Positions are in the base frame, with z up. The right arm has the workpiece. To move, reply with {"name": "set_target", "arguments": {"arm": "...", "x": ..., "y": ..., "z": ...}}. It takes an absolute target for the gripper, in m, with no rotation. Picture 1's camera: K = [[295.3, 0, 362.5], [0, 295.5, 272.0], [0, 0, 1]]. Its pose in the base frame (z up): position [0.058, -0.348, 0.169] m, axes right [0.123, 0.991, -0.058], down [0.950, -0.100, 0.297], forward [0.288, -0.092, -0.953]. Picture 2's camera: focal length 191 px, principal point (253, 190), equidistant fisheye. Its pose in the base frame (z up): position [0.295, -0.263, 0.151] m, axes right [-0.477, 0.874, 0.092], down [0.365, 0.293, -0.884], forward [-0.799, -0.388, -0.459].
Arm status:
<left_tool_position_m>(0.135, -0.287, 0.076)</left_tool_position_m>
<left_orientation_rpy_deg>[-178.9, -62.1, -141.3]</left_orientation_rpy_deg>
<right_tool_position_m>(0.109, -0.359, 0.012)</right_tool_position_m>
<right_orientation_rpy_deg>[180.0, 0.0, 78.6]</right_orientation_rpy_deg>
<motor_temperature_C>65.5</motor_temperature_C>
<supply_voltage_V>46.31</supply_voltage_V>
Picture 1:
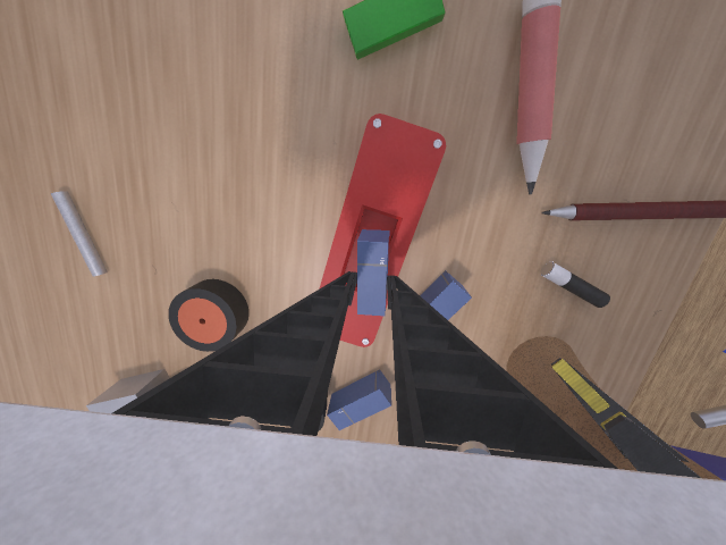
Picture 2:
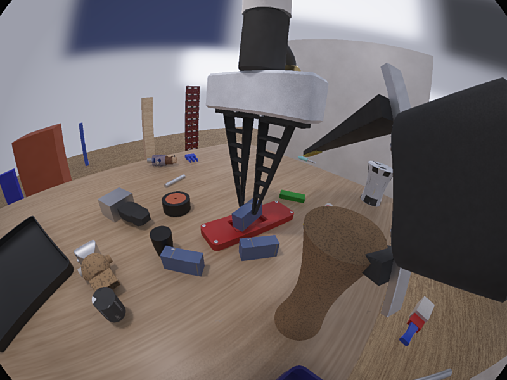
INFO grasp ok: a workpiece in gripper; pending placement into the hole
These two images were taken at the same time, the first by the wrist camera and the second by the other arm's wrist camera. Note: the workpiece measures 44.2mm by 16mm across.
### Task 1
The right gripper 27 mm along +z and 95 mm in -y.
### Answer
{"name": "set_target", "arguments": {"arm": "right", "x": 0.109, "y": -0.454, "z": 0.039}}
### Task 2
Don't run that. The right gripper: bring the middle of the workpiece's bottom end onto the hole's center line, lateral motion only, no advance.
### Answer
{"name": "set_target", "arguments": {"arm": "right", "x": 0.102, "y": -0.362, "z": 0.012}}
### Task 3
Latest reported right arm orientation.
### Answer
[180.0, 0.0, 78.6]
